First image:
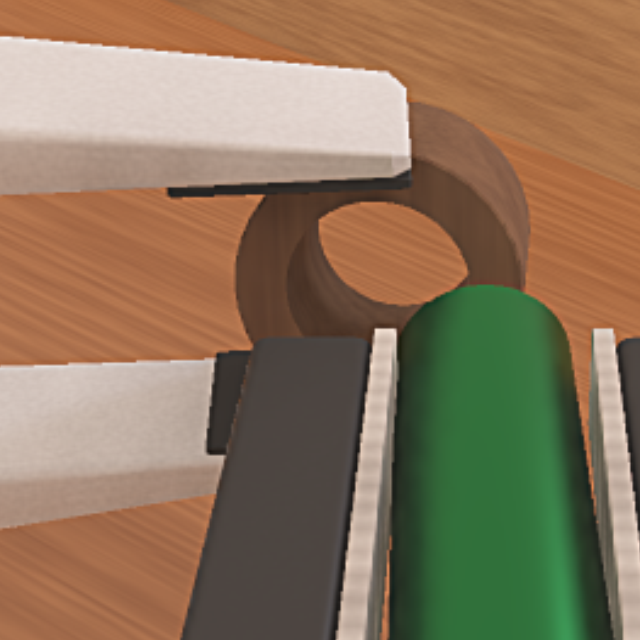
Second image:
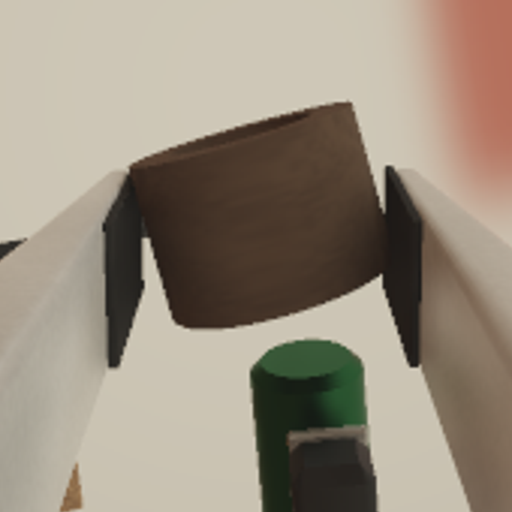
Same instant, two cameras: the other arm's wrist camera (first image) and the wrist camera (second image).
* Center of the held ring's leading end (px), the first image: (378, 290)
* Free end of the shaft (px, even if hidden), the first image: (482, 350)
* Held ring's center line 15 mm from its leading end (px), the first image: (394, 244)
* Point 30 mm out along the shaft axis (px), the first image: (473, 202)
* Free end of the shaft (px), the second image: (305, 357)
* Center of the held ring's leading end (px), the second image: (283, 285)
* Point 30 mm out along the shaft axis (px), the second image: (288, 157)
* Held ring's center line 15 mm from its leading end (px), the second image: (253, 177)
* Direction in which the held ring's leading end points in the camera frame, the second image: [0.27, 0.96, 0.04]
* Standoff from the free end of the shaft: 14.9 mm
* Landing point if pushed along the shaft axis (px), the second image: (293, 390)
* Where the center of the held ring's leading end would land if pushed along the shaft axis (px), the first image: (374, 370)
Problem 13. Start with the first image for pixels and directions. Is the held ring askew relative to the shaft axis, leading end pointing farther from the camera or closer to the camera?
Closer
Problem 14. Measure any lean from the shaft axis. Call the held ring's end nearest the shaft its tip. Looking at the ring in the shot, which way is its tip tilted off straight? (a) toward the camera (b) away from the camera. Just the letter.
a
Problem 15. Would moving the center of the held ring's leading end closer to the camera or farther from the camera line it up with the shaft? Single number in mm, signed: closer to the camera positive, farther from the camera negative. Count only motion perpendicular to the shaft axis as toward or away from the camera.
2.3
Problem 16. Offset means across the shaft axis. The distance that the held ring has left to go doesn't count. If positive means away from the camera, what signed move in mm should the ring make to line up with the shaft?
-2.3 mm
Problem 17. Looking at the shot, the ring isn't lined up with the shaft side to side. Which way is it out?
Left
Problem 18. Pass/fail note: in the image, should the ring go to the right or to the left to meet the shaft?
To the right
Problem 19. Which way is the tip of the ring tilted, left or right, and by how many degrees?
Left, 5 degrees
